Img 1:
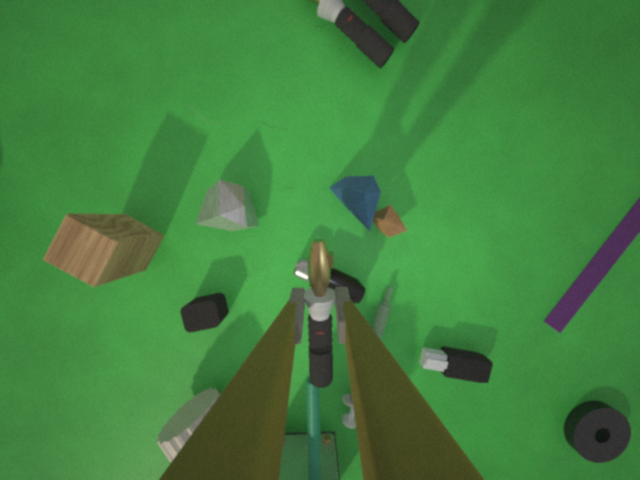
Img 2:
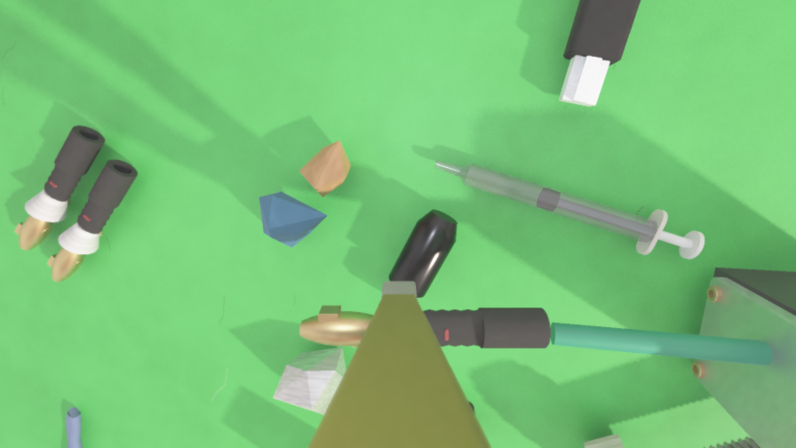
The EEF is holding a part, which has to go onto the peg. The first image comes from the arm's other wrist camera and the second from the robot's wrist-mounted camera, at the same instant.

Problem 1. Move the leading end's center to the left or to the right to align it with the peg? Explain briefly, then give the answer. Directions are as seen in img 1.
Leading end at (321, 378), peg at (313, 379)
Gap along the axis ≈ 4.3 mm
Pushed straight on, it lands at (321, 385)
Its miss has a component of 8.1 px to the right
Scale that way ≈ 1.79 px/mm
Offset = 8.1 / 1.79 = 4.5 mm
Final answer: left
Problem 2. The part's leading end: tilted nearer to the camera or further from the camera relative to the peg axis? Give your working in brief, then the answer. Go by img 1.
Leading end at (321, 378)
50 mm back along its center line: (319, 296)
If it were straight, that would be at (319, 288)
The difference has a component of 5.6 px nearer to the camera
At about 0.61 px/mm, that's 5.6 / 0.61 = 9.2 mm
Its rear end leans asin(9.2 / 50) = 11° that way, so its leading end points further from the camera
Final answer: further
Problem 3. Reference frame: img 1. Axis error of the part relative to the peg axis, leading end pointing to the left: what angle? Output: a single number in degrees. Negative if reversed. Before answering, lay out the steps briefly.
Leading end at (321, 378)
50 mm back along its center line: (319, 296)
If it were straight, that would be at (319, 288)
The difference has a component of 0.5 px to the left
At about 1.95 px/mm, that's 0.5 / 1.95 = 0.3 mm
Its rear end leans asin(0.3 / 50) = 0° that way
Final answer: 0
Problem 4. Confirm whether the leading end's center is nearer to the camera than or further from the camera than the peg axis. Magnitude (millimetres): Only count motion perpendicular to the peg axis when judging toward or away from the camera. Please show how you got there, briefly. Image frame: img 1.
Img 1: leading end at (321, 378), peg at (313, 379)
Img 2: leading end at (543, 327), peg at (552, 333)
Let g be the gap along the axis, d the offset away from img 1's camera, and s the offset to the right in img 1
s ≈ 4.5 mm
In img 1 it looks 0.6 mm out along the axis: 0.82 g + 0.57 d - 0.01 s = 0.6
In img 2 it looks 2.8 mm out along the axis: 0.98 g + 0.19 d - 0.1 s = 2.8
Solving: g = 4.3 mm, d = -5.0 mm
Final answer: 5.0 mm nearer
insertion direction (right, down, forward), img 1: [0.01, 1.00, 0.07]
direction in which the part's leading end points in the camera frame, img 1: [0.02, 0.97, 0.26]
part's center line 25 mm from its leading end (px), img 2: (466, 327)
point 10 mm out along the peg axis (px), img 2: (522, 330)
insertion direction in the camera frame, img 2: [0.98, 0.04, -0.18]
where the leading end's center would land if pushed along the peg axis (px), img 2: (557, 328)
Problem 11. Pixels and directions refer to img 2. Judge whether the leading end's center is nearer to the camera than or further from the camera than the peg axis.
nearer
